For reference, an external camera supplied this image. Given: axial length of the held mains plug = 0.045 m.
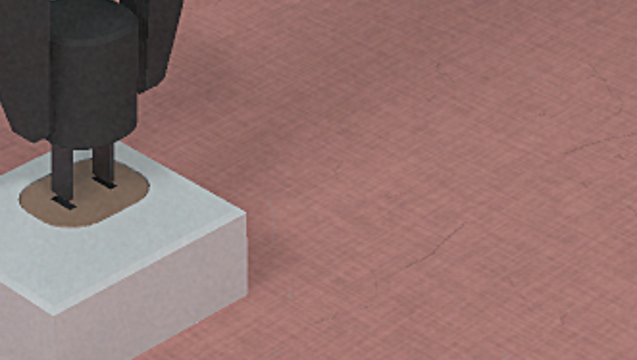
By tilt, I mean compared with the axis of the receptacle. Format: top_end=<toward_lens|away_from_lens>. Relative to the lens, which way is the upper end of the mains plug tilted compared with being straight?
top_end=away_from_lens
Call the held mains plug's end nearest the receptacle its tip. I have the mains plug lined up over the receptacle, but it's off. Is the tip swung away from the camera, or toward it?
Toward the camera.
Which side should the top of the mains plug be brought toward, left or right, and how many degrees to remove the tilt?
Left, 3°
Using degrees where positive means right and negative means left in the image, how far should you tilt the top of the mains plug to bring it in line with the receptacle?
-3°
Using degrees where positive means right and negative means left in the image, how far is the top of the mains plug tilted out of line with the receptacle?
3°
